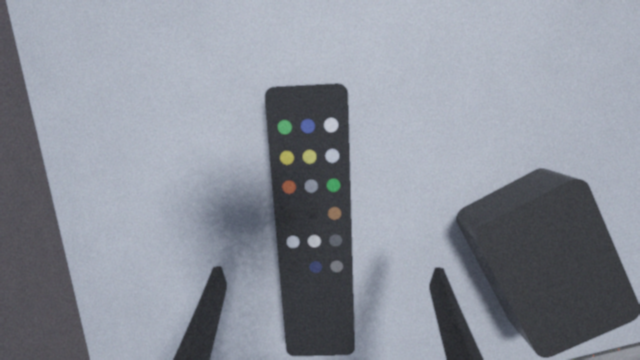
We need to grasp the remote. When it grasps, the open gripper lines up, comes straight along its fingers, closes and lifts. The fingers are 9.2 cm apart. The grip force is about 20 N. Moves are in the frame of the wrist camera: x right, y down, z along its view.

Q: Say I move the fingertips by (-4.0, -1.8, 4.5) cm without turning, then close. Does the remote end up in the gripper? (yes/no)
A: no

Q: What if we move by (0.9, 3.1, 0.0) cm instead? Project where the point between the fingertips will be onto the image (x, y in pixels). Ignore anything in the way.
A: (347, 345)

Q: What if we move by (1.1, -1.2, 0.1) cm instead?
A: (351, 247)

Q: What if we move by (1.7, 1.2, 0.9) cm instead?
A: (362, 294)

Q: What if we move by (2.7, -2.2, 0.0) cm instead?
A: (387, 226)

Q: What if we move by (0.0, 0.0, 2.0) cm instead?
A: (326, 264)

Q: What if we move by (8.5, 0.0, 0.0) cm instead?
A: (517, 275)

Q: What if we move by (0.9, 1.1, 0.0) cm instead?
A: (347, 299)
